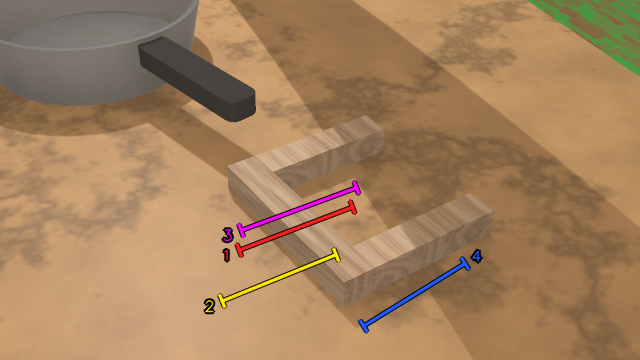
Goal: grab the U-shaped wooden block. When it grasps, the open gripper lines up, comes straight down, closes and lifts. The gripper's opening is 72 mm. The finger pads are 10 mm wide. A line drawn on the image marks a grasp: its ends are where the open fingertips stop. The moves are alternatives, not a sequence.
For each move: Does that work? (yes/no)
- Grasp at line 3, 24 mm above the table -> no
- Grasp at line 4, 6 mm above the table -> no
